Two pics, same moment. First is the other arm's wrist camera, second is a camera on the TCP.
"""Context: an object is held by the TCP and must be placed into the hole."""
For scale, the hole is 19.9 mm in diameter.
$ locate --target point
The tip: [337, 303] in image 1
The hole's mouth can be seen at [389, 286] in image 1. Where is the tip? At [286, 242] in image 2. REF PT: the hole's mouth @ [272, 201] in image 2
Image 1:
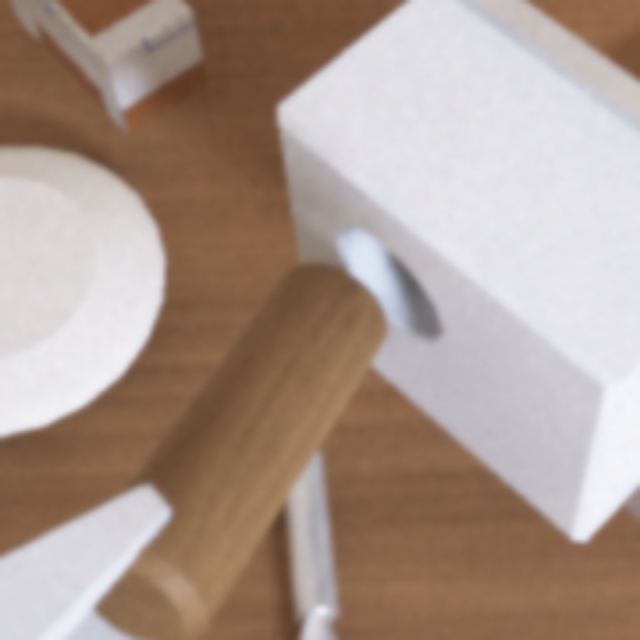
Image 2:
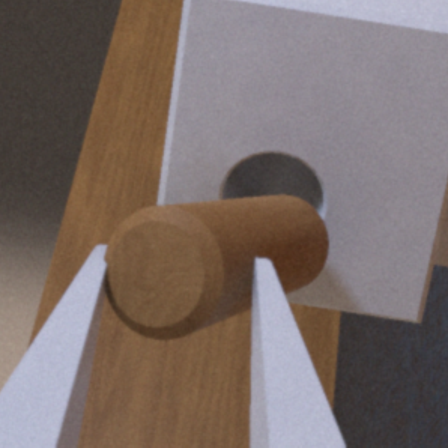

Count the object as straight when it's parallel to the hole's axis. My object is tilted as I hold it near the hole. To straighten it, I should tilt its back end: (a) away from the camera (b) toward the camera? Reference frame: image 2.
a

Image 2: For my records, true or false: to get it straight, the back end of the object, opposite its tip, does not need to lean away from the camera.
False
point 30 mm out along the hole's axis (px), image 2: [266, 280]
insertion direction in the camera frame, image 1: [0.69, -0.63, 0.36]
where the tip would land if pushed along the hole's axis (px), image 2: [286, 227]
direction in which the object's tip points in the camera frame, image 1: [0.37, -0.59, 0.72]

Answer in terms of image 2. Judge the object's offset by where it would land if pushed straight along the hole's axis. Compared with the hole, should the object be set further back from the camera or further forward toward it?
Further forward

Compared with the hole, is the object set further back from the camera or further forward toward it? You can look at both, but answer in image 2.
Further back
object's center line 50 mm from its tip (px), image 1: [174, 543]
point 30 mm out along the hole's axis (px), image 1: [239, 421]

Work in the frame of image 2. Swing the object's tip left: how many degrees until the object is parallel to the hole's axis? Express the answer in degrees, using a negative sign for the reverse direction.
+17

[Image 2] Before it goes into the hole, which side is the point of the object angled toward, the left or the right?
It's angled toward the right.
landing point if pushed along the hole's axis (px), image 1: [365, 278]
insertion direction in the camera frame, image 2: [0.05, -0.28, 0.96]
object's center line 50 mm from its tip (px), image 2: [185, 266]
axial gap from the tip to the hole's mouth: 6 mm
